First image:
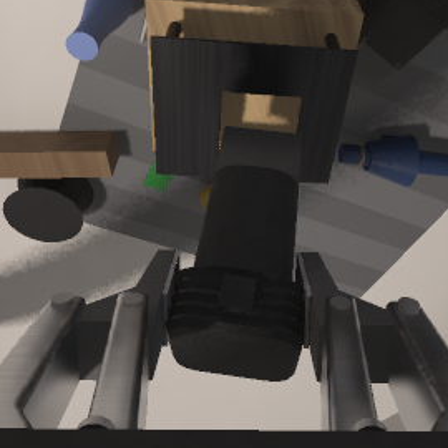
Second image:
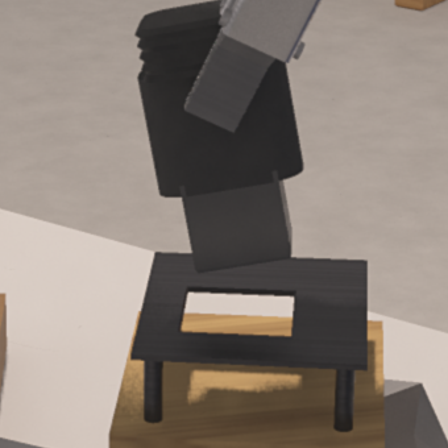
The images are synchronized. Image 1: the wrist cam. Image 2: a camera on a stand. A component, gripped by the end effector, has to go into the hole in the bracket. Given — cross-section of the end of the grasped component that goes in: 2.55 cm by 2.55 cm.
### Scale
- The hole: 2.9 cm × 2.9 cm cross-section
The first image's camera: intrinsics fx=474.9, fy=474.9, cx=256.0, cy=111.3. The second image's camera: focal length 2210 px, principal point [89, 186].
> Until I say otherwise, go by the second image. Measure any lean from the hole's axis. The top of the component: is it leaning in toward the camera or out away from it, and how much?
Out away from the camera, 7 degrees
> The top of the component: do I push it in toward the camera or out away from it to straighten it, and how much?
In toward the camera, 7 degrees
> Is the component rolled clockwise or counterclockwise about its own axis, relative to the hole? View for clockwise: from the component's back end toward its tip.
counterclockwise
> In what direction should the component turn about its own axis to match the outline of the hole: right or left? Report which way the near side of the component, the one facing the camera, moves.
left
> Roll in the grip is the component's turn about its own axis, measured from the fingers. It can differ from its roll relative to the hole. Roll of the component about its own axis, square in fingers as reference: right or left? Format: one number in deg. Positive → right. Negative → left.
0
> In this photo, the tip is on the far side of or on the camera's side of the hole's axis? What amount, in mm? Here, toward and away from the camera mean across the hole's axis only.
0.8 mm to the camera's side
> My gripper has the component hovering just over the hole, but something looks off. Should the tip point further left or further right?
Further left.
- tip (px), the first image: [262, 153]
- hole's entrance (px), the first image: [258, 128]
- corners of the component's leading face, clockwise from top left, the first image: [227, 125], [300, 134], [293, 178], [227, 170]
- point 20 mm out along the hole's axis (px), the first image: [259, 162]
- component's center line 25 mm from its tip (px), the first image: [253, 215]
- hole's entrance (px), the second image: [238, 310]
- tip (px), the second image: [245, 253]
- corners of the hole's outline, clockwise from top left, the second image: [188, 287], [294, 291], [290, 335], [180, 330]
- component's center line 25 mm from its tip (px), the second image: [228, 163]
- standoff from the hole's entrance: 16.8 mm
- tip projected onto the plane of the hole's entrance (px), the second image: [244, 311]
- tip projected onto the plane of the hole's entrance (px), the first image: [261, 125]
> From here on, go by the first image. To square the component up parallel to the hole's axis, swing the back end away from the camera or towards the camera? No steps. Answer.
towards
